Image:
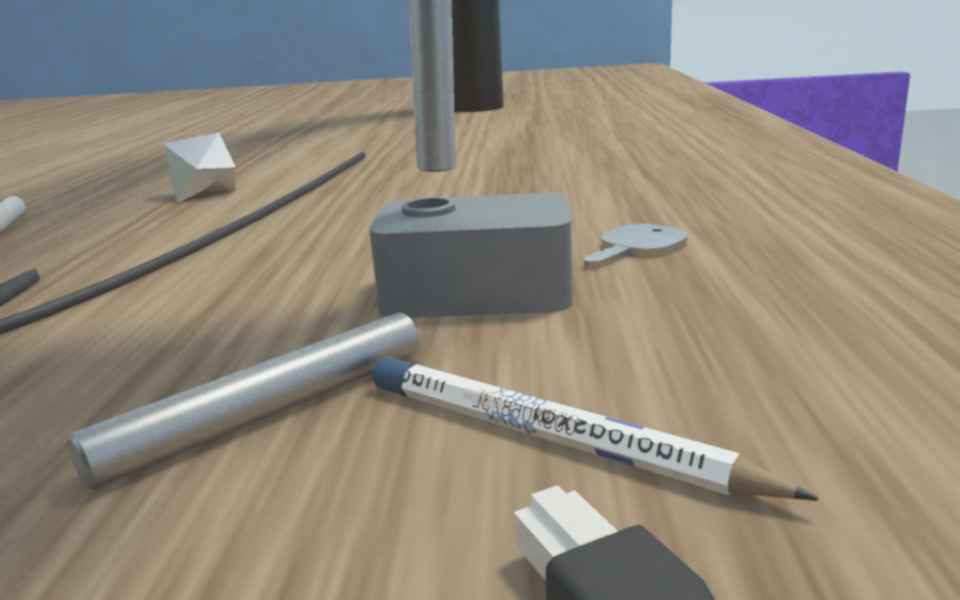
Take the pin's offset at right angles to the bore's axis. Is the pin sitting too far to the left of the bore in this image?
No

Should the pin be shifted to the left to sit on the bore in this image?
Yes

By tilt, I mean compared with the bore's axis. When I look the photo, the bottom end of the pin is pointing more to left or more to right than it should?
left

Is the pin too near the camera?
No

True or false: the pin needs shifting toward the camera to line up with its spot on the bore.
True

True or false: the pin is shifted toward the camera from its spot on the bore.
False
